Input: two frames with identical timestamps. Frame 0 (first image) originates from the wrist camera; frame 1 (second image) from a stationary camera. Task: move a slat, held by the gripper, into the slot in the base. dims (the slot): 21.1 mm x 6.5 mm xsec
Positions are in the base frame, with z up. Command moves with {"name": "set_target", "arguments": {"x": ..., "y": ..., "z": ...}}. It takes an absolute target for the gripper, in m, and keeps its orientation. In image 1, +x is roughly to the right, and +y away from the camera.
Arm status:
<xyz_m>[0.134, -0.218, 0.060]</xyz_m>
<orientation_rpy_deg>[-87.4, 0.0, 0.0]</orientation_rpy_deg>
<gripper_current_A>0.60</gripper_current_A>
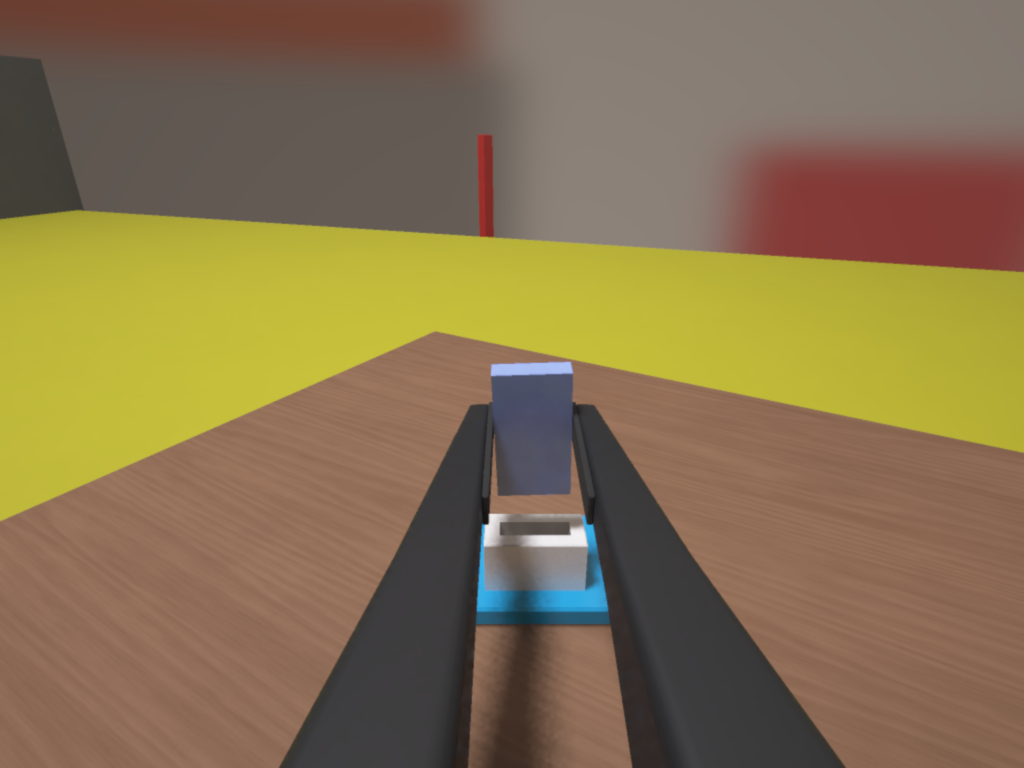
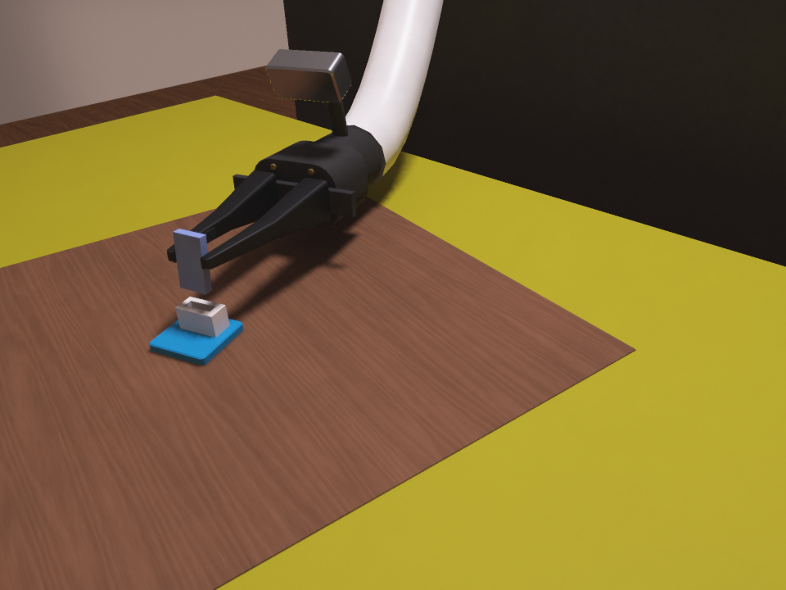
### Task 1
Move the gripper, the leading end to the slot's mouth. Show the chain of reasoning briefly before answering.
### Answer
Now at [0.134, -0.218, 0.060]
Move by [0.001, -0.001, -0.014]
x: 0.134 + 0.001 = 0.135
y: -0.218 - 0.001 = -0.219
z: 0.060 - 0.014 = 0.046
So: {"name": "set_target", "arguments": {"x": 0.135, "y": -0.219, "z": 0.046}}
